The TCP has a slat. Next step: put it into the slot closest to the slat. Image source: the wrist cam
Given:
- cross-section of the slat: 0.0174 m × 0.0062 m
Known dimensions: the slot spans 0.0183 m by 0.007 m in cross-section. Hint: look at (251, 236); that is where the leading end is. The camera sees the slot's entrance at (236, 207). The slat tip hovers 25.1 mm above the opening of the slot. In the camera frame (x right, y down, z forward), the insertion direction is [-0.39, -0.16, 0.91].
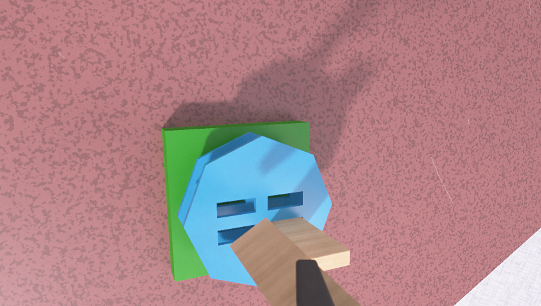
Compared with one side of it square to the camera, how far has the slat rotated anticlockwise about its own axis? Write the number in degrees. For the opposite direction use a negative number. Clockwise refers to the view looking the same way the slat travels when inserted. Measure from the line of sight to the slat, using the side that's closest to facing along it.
-5
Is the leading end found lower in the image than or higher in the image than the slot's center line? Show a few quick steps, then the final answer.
Leading end at (251, 236), slot at (236, 207)
Gap along the axis ≈ 25.1 mm
Pushed straight in, it lands at (232, 216)
Its miss has a component of 8.0 px toward the bottom of the picture
Scale that way ≈ 2.15 px/mm
Offset = 8.0 / 2.15 = 3.7 mm
Answer: lower
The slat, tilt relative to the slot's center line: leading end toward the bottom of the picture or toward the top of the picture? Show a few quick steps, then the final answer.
Leading end at (251, 236)
30 mm back along its center line: (284, 274)
If it were straight, that would be at (284, 271)
The difference has a component of 3.5 px toward the bottom of the picture
At about 2.97 px/mm, that's 3.5 / 2.97 = 1.2 mm
Its tail end leans asin(1.2 / 30) = 2° that way, so its leading end points toward the top of the picture
Answer: up
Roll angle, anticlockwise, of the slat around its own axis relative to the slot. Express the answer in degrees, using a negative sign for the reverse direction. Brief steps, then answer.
Across its leading end, its midline runs from (233, 251) to (269, 222)
Matched to the slot, that would run from (229, 240) to (272, 232)
So it's rolled about 31° anticlockwise
Answer: 31
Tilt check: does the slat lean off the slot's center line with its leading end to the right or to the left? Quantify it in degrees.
0°
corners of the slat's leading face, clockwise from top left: (228, 245), (265, 216), (273, 228), (237, 256)
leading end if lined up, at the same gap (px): (256, 226)
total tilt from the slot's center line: 2°
